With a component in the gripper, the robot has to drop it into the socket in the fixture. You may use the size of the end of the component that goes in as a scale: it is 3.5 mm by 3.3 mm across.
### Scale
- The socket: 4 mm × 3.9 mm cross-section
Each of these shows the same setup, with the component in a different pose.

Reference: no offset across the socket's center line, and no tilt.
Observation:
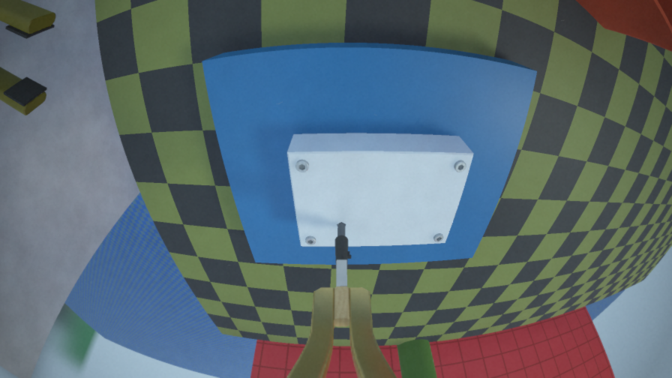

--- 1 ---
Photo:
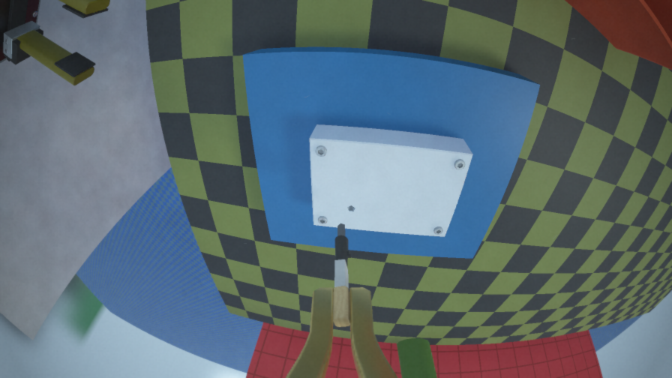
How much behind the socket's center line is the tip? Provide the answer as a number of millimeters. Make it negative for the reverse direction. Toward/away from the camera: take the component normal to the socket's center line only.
-3
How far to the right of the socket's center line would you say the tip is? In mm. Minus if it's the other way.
-3
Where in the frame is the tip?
(341, 225)
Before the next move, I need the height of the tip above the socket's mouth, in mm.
17

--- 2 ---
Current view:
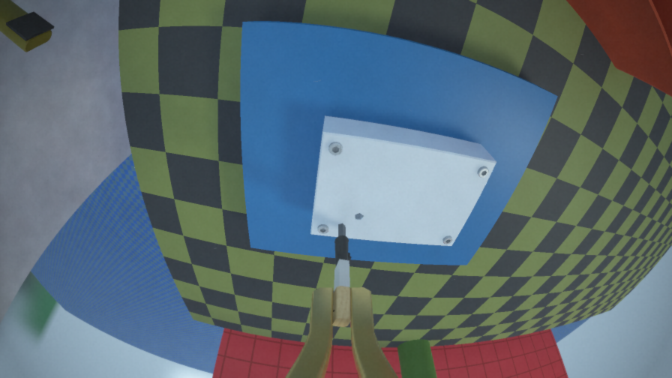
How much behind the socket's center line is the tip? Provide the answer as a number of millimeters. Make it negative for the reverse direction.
+5
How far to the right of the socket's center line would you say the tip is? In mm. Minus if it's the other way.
-8
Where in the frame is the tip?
(341, 225)
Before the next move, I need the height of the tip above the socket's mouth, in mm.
0

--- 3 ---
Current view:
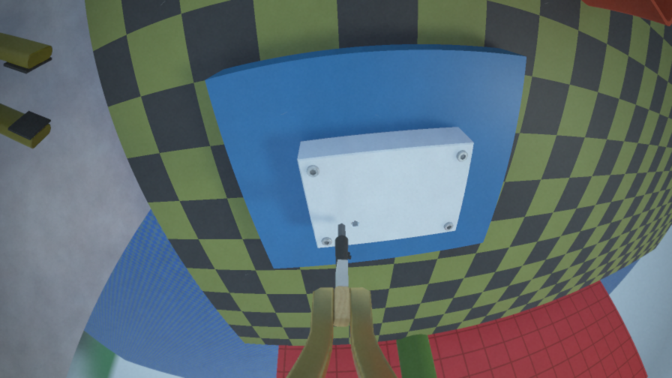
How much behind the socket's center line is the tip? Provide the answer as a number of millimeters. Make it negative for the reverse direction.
-4
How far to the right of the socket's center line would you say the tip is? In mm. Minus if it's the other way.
-6
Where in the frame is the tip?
(341, 225)
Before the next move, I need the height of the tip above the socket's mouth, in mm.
4

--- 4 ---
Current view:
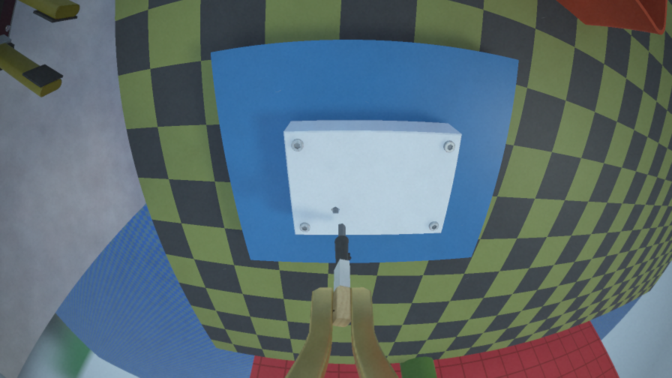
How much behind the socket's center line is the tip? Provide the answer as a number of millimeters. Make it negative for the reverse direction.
+5
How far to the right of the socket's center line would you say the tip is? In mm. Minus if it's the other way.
+3
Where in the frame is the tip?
(341, 225)
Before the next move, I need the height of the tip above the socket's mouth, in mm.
5

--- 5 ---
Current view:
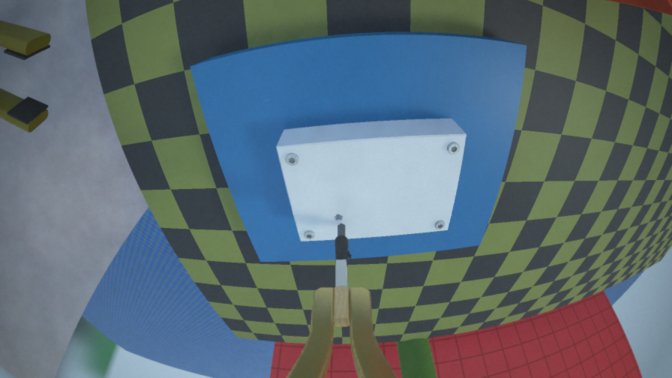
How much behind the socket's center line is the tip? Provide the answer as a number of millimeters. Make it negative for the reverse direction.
+3
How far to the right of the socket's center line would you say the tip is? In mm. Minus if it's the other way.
+1
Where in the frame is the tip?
(341, 225)
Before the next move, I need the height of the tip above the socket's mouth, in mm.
2

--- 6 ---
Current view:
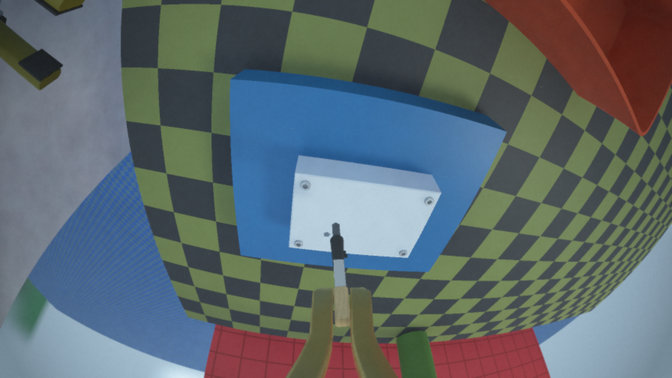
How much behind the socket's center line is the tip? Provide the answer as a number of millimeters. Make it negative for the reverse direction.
-22
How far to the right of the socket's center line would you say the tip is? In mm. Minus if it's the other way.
+5
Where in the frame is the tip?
(335, 224)
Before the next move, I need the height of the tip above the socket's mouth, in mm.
15

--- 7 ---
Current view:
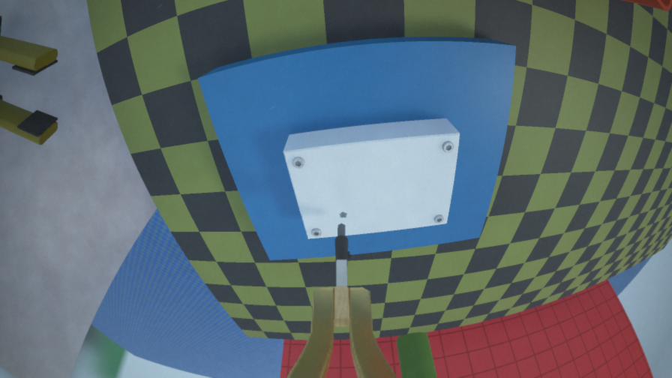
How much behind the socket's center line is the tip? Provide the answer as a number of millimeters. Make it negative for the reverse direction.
-1
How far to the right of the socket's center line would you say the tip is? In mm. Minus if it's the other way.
-1
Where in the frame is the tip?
(341, 225)
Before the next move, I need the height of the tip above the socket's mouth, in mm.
8
